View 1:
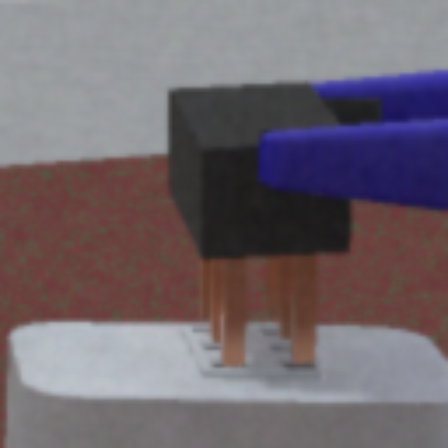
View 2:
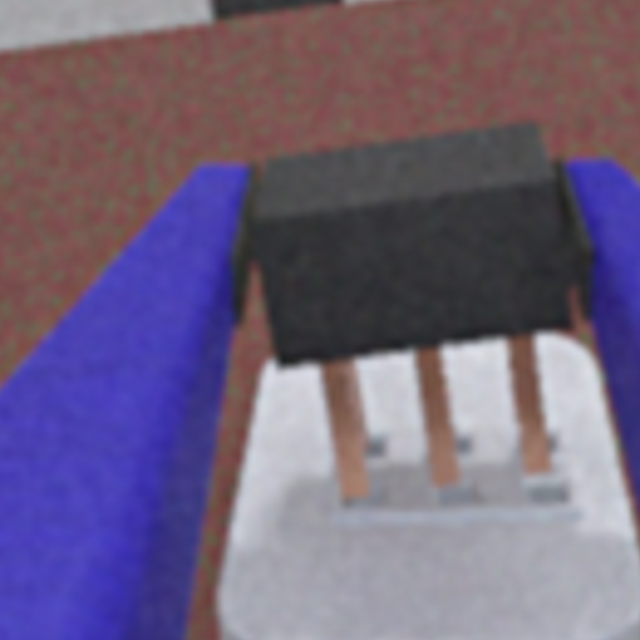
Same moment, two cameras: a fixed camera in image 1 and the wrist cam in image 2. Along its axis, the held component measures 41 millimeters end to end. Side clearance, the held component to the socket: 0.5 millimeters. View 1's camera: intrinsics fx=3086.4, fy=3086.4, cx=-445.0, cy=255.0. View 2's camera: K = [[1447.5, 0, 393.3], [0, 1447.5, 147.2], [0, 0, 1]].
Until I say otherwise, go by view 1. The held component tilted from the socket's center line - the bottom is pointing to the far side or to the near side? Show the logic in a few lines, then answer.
If it were straight, the held component would be seen about 76° from end-on
It's seen about 69° from end-on
Its back end leans 76 - 69 = 7° to the near side, so its bottom points to the far side
So: Far side
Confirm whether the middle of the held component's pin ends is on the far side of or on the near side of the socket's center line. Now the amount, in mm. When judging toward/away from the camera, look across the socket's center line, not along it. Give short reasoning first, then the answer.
View 1: bottom at (256,336), socket at (251,346)
View 2: bottom at (444,456), socket at (454,467)
Let g be the gap along the axis, d the offset away from view 1's camera, and s the offset to the right in view 1
s ≈ 0.7 mm
In view 1 it looks 1.7 mm out along the axis: 0.97 g + 0.25 d = 1.7
In view 2 it looks -1.3 mm across the axis (right is positive): 0.99 d - 0.15 s = -1.3
Solving: g = 2.1 mm, d = -1.2 mm
So: 1.2 mm to the near side
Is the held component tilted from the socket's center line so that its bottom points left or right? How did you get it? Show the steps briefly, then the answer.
Bottom at (256,336)
30 mm back along its center line: (257,175)
If it were straight, that would be at (263,171)
The difference has a component of 6.7 px left
At about 5.86 px/mm, that's 6.7 / 5.86 = 1.1 mm
Its back end leans asin(1.1 / 30) = 2° that way, so its bottom points right
So: Right
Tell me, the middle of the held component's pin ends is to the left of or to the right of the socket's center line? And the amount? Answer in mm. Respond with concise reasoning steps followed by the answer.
Bottom at (256,336), socket at (251,346)
Gap along the axis ≈ 2.1 mm
Pushed straight in, it lands at (255,348)
Its miss has a component of 3.8 px right
Scale that way ≈ 5.76 px/mm
Offset = 3.8 / 5.76 = 0.7 mm
So: 0.7 mm right
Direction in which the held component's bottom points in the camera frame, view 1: [0.07, 0.94, 0.32]
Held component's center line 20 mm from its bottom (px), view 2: (423,320)
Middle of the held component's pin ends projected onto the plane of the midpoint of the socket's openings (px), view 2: (444,469)
